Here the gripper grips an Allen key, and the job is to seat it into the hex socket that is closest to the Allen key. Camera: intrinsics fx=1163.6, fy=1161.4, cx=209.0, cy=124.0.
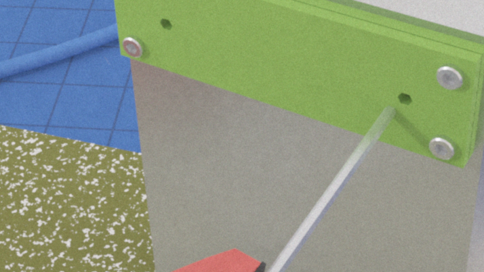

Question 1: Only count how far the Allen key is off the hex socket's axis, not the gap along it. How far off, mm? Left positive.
1 mm
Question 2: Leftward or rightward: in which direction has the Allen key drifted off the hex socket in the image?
Leftward
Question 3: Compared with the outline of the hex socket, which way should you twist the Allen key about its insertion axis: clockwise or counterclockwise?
Twist it counterclockwise.
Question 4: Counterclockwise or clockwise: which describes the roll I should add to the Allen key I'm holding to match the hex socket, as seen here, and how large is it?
Counterclockwise, 11°.
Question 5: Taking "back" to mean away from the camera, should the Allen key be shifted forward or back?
forward
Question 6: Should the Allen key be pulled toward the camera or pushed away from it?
pulled
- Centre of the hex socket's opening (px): (404, 99)
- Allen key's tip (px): (390, 110)
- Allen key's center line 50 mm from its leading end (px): (296, 242)
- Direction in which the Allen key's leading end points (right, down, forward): [0.51, -0.58, 0.63]
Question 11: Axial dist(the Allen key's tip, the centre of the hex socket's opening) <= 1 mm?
Yes
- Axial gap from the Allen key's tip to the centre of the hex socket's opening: 0 mm
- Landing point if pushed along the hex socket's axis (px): (391, 109)
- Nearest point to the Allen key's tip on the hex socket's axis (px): (404, 99)
